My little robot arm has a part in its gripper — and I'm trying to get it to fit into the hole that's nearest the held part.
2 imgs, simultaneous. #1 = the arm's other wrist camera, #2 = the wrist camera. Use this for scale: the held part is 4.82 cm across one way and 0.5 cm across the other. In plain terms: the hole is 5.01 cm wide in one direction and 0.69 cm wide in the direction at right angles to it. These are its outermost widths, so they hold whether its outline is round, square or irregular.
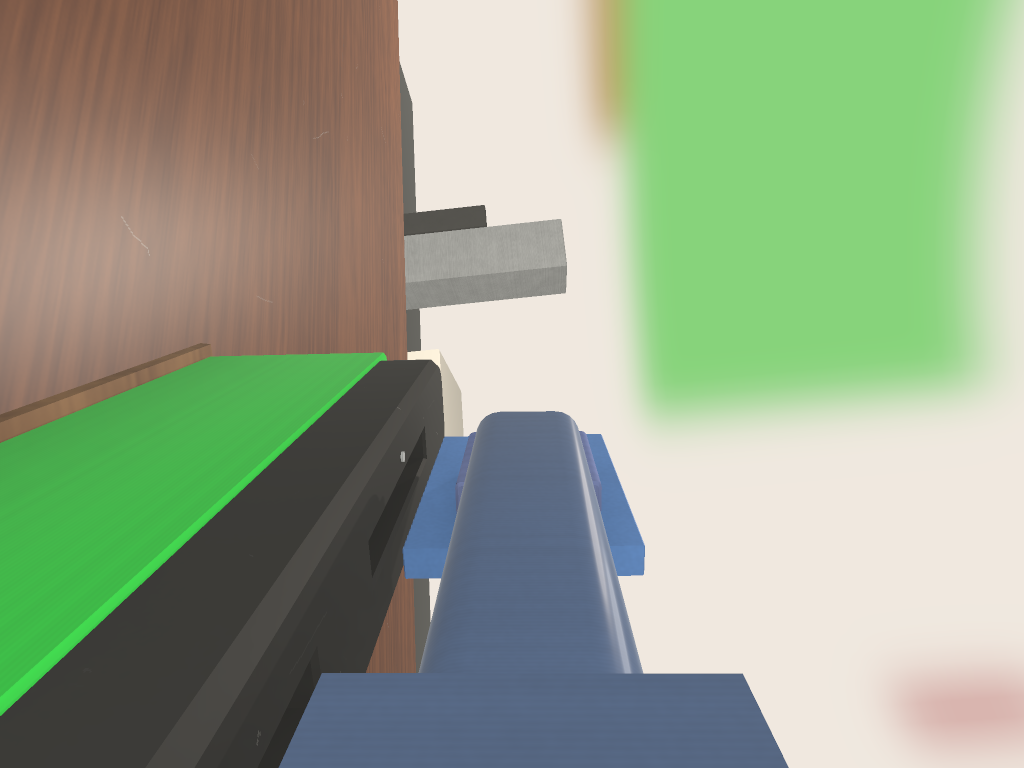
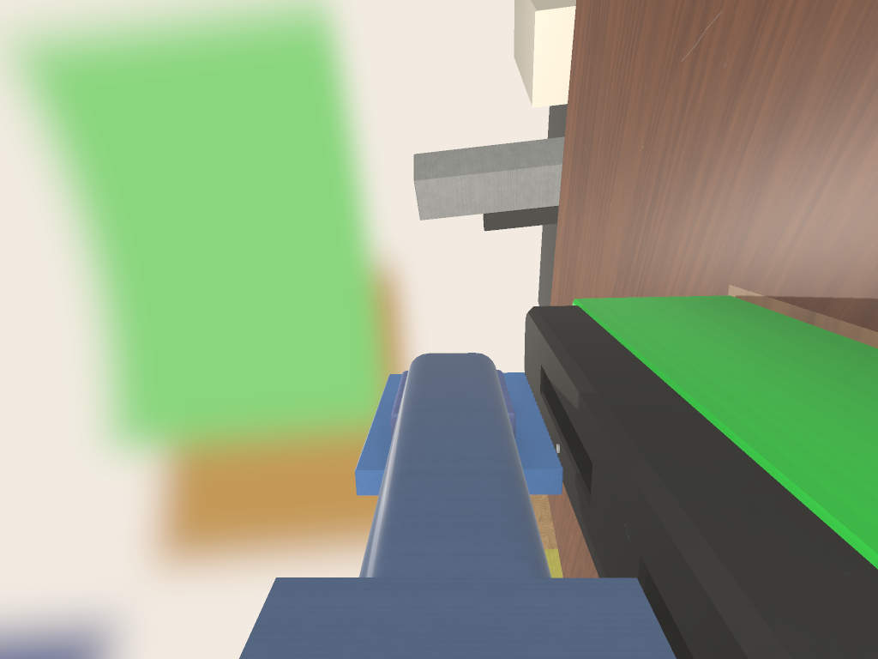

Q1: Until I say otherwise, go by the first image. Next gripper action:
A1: It's lined up and straight, so slide it straight in.
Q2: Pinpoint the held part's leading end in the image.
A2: (428, 493)
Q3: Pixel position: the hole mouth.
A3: (404, 490)
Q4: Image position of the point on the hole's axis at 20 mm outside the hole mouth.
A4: (509, 488)
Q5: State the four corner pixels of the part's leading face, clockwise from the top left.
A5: (443, 436), (445, 457), (404, 578), (402, 548)
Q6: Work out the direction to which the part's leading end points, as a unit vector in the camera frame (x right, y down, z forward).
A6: [-1.00, 0.02, 0.02]
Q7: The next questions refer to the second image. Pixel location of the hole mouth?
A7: (560, 419)
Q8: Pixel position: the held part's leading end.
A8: (539, 420)
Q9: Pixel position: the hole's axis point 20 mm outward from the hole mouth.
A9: (469, 420)
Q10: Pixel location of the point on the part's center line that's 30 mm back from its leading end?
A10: (403, 422)
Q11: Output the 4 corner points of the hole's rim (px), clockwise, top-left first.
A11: (541, 367), (591, 465), (589, 500), (540, 391)
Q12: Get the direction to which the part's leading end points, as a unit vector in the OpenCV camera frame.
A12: [1.00, -0.02, -0.03]
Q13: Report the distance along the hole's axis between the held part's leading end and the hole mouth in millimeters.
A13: 4.6 mm
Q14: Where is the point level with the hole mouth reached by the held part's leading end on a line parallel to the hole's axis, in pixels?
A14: (560, 420)
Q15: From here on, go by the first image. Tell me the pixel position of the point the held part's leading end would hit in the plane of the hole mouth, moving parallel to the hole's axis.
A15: (403, 493)
